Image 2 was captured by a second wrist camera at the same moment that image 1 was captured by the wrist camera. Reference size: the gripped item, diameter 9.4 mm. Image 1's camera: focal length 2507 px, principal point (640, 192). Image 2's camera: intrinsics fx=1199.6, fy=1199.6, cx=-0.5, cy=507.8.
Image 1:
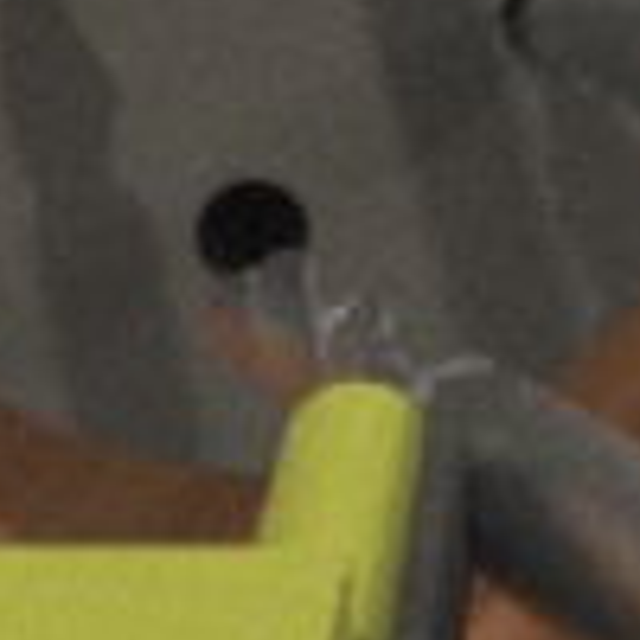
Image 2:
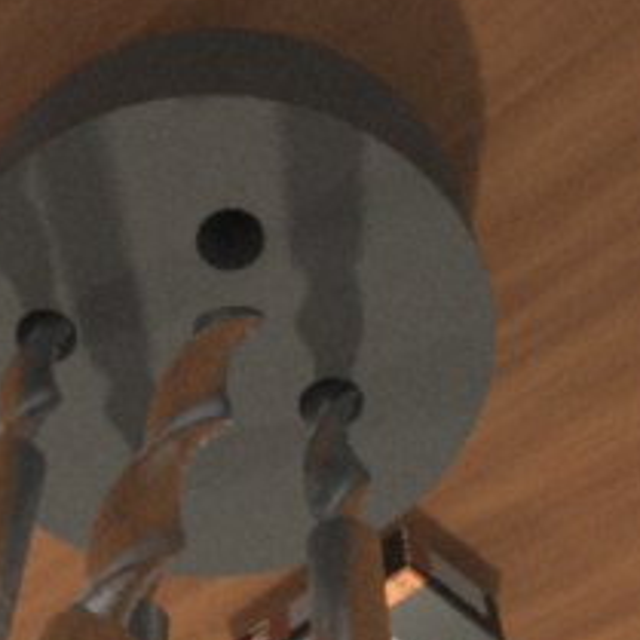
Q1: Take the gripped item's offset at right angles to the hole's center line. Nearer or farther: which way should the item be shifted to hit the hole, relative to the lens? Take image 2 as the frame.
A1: Farther
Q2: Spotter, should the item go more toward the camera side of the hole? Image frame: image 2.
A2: No
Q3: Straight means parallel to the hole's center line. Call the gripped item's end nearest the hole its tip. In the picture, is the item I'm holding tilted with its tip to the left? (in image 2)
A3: No
